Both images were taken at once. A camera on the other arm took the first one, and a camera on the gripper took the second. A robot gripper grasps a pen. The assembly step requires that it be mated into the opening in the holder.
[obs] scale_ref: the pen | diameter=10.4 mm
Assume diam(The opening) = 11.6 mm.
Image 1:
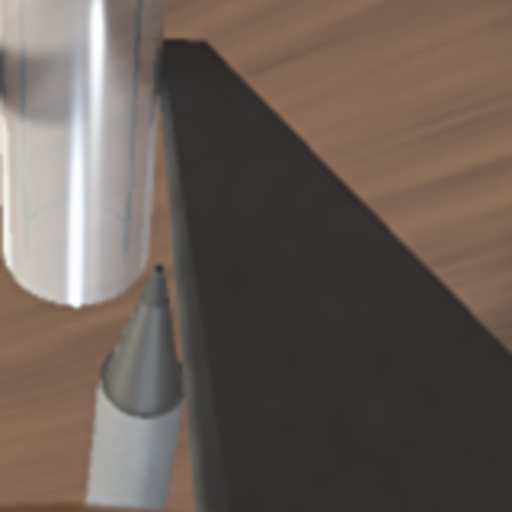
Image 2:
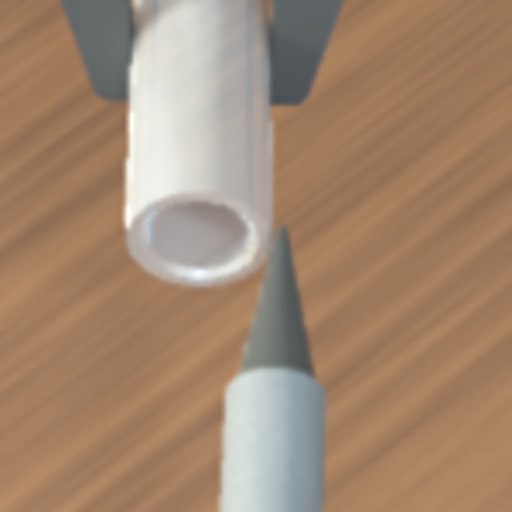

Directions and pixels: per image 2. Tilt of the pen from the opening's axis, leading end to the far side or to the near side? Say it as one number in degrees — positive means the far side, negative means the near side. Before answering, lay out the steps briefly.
If it were straight, the pen would be seen about 51° from end-on
It's seen about 53° from end-on
Its rear end leans 53 - 51 = 2° to the far side, so its leading end points to the near side
Final answer: -2
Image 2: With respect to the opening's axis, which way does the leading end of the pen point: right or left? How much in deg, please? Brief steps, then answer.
Leading end at (281, 228)
30 mm back along its center line: (273, 473)
If it were straight, that would be at (284, 470)
The difference has a component of 11.6 px left
At about 9.85 px/mm, that's 11.6 / 9.85 = 1.2 mm
Its rear end leans asin(1.2 / 30) = 2° that way, so its leading end points right
Final answer: right, 2°
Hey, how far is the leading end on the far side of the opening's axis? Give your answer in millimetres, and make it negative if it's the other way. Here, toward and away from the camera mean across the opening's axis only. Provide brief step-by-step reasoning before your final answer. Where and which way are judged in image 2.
Image 2: leading end at (281, 228), opening at (198, 241)
Image 1: leading end at (159, 268), opening at (76, 245)
Let g be the gap along the axis, d the offset away from image 2's camera, and s the offset to the right in image 2
s ≈ 9.1 mm
In image 2 it looks -1.7 mm out along the axis: 0.79 g + 0.62 d - 0.02 s = -1.7
In image 1 it looks 2.2 mm out along the axis: 0.65 g - 0.76 d + 0.02 s = 2.2
Solving: g = 0.1 mm, d = -2.6 mm
Final answer: -2.6
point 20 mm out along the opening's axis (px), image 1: (74, 356)
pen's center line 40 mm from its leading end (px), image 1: (131, 466)
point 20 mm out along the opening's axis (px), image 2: (196, 397)
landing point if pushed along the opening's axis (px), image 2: (281, 226)
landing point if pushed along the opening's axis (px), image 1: (159, 267)
